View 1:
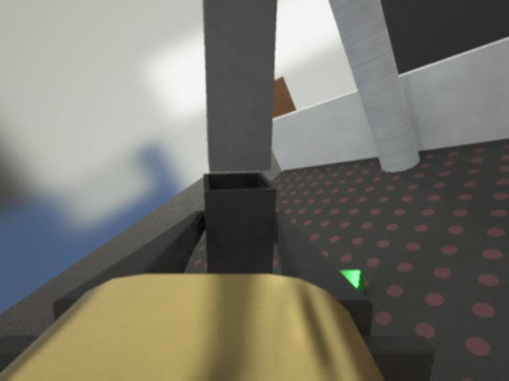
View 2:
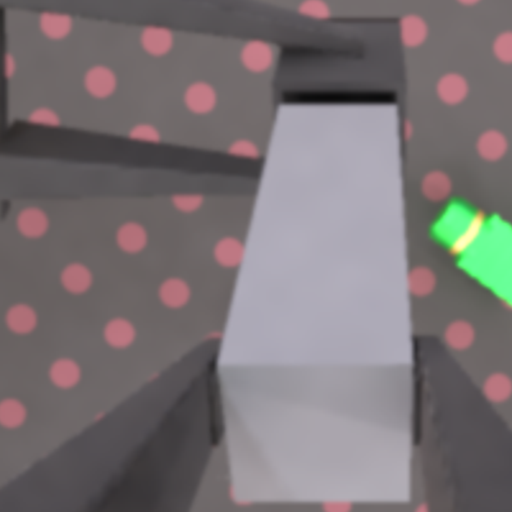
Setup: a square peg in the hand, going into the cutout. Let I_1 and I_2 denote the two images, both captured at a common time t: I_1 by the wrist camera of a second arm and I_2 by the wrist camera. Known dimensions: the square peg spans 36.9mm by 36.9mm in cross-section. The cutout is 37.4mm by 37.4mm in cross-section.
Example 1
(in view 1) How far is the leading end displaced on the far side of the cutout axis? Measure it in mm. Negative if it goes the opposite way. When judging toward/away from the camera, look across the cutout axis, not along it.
0
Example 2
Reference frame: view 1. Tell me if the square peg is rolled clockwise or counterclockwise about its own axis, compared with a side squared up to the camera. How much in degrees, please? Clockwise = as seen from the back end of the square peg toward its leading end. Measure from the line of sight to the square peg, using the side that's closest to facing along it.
counterclockwise, 7 degrees
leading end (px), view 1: (236,164)
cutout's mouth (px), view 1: (236,180)
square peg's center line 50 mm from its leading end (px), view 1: (236,83)
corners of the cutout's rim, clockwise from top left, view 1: (207,174), (258,173), (270,187), (209,190)
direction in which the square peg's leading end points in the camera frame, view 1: [-0.02, 0.95, 0.31]
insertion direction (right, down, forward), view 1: [-0.02, 0.95, 0.31]
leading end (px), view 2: (339,158)
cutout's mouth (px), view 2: (340,144)
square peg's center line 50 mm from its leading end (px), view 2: (333,235)
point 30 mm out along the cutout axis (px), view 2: (337,184)
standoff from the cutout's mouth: 11 mm
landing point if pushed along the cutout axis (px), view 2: (340,144)
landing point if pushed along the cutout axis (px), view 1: (236,180)
